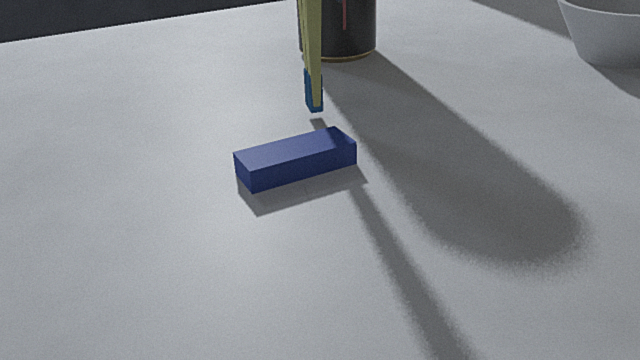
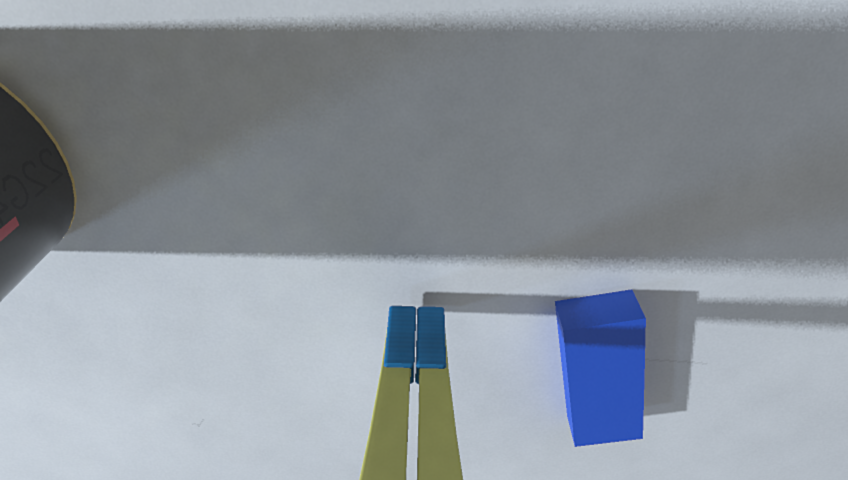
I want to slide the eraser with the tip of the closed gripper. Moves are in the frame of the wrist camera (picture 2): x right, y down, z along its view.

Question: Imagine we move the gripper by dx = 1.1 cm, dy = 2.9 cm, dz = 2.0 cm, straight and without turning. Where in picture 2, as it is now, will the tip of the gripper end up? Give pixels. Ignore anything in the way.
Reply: (454, 401)

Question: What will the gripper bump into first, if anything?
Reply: Nothing
